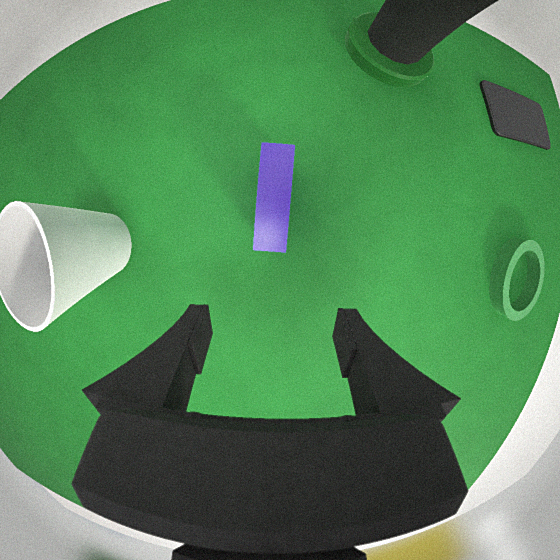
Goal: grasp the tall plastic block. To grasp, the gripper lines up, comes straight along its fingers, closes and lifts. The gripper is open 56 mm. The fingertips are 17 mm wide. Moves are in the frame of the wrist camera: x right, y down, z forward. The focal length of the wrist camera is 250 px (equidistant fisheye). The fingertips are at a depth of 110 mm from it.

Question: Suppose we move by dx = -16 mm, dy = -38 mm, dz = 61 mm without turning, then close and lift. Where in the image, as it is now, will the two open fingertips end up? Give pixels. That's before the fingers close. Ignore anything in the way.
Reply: (212, 251) and (292, 253)

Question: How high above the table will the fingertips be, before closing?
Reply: 37 mm

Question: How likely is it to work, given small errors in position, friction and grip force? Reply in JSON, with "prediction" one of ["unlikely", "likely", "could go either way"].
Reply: {"prediction": "could go either way"}
